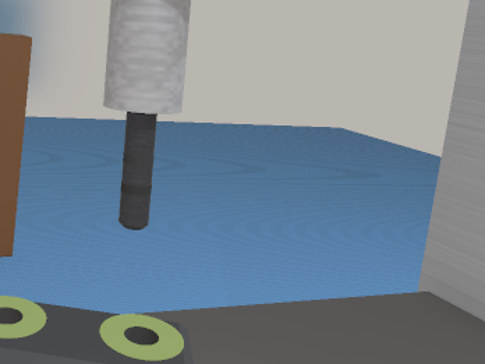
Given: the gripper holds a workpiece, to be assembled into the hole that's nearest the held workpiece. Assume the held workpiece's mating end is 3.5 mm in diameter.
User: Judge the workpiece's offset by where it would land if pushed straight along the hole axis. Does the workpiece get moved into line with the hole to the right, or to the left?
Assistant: right
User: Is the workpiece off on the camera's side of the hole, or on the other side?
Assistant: the other side
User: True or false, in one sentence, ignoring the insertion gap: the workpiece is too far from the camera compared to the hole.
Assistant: True, it is too far from the camera.
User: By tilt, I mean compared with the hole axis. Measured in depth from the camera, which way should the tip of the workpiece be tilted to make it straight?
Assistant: Away from the camera
